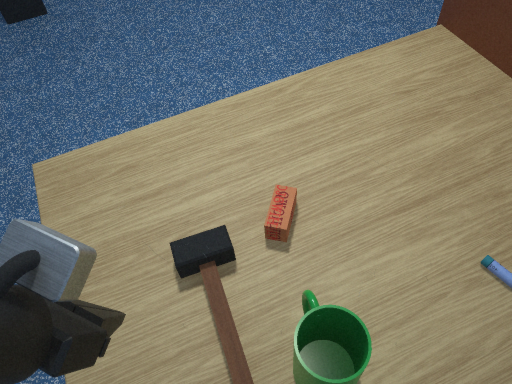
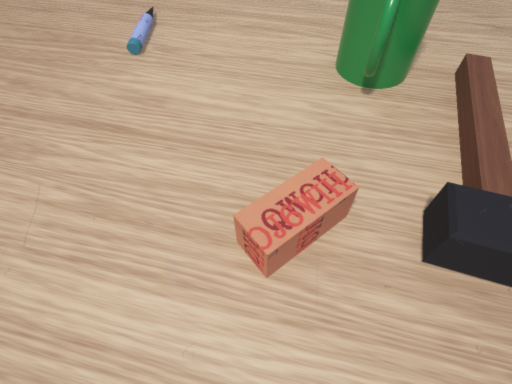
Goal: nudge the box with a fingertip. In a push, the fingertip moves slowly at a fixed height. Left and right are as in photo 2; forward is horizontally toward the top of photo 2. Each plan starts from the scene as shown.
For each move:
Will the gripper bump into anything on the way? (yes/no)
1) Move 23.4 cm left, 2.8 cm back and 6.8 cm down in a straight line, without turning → yes
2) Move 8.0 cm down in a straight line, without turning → no
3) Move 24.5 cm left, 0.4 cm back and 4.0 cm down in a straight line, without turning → no
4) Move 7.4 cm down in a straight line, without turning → no
